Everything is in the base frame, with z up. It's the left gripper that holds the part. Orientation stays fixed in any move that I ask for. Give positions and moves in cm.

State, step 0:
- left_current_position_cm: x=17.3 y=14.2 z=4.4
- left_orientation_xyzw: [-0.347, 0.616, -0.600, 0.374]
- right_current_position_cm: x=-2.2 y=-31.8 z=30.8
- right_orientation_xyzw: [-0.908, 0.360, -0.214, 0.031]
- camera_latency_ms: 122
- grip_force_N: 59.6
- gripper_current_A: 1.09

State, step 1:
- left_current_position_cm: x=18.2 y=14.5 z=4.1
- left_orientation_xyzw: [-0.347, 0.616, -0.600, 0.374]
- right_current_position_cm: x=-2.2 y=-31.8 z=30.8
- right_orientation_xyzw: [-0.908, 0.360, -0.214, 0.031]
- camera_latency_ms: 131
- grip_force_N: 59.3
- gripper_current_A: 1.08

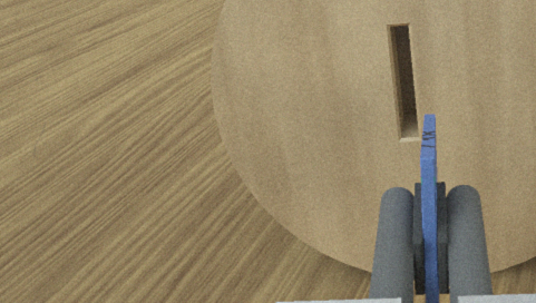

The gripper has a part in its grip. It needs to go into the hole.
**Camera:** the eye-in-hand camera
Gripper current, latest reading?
1.08 A
